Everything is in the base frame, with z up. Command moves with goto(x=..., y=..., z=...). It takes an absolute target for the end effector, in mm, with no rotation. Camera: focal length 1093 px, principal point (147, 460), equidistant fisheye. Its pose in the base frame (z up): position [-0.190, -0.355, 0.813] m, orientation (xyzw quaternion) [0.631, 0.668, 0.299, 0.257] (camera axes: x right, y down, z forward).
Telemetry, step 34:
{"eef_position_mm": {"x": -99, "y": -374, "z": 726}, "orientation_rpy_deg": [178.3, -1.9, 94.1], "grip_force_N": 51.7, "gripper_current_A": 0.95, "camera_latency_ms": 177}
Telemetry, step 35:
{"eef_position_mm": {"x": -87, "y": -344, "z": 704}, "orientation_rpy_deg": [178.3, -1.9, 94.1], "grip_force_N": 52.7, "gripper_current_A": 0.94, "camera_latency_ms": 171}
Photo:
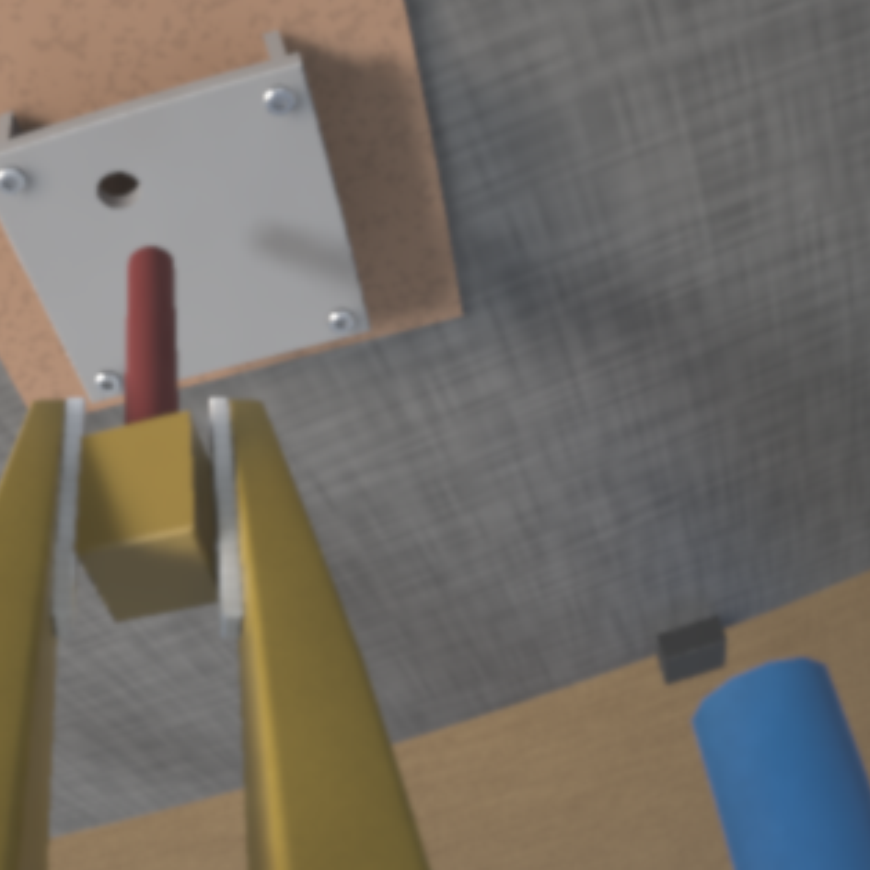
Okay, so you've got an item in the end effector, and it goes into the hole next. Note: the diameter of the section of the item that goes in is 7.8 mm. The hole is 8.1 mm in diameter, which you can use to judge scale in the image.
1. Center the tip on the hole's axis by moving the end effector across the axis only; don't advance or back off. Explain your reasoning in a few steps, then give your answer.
Now at {"x": -87, "y": -344, "z": 704}
Move by {"x": -1, "y": -5, "z": 0}
x: -87 - 1 = -88
y: -344 - 5 = -349
z: 704 + 0 = 704
Answer: goto(x=-88, y=-349, z=704)

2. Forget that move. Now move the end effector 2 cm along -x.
goto(x=-107, y=-344, z=704)

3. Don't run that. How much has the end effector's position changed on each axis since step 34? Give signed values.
{"x": 12, "y": 30, "z": -22}
